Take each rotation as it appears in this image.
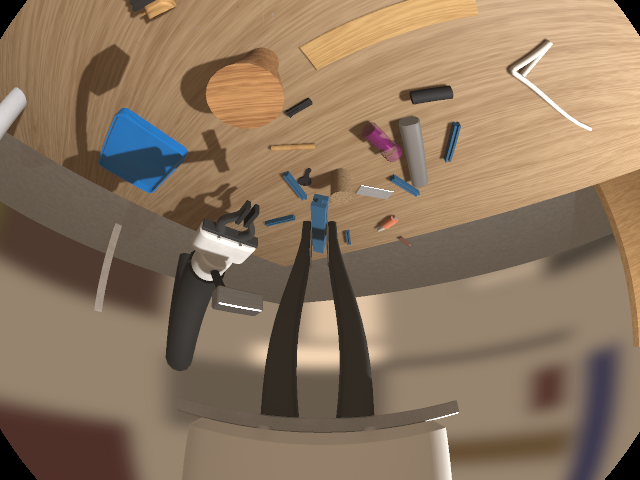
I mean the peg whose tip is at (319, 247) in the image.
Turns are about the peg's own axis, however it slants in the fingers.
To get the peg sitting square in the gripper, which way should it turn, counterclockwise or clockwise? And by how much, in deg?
Counterclockwise, 14 degrees
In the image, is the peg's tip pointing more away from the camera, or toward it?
Away
